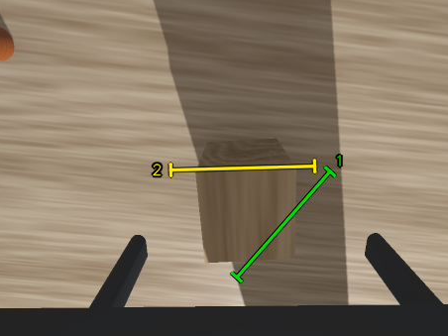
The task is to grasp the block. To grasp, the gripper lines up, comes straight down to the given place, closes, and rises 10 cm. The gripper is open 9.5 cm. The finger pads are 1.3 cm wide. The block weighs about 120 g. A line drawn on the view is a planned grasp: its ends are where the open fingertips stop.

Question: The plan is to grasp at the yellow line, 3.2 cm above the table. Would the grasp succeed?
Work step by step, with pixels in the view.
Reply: Open fingertips: [170, 170] and [314, 166]
Way in: clear.
The fingers overlap it by 3.9 cm from their tips.
Width at the pads: 5.2 cm
Once gripped, the pads press on it head-on.
Weight: about 120 g
Center of mass: [245, 192], 1.6 cm horizontally from the middle of where it's gripped
The pads can hold that.
Answer: Yes
